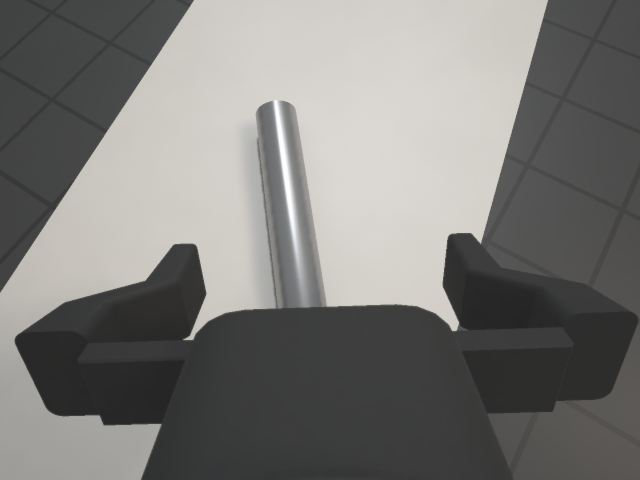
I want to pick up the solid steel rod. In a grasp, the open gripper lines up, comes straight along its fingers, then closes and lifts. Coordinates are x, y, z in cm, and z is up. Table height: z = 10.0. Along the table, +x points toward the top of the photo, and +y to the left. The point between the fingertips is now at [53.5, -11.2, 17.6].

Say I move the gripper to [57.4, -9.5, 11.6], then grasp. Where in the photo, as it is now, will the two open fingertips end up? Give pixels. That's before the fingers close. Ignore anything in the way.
[210, 230] and [369, 223]

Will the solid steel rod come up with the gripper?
Yes

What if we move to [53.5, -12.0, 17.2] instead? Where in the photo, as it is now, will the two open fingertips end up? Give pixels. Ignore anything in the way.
[230, 274] and [467, 266]

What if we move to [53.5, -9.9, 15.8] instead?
[179, 286] and [394, 279]

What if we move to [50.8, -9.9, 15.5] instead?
[173, 368] and [399, 360]

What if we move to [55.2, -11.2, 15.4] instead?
[223, 243] and [426, 235]

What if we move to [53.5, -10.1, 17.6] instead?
[170, 268] and [411, 260]

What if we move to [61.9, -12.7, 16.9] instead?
[265, 71] and [456, 62]
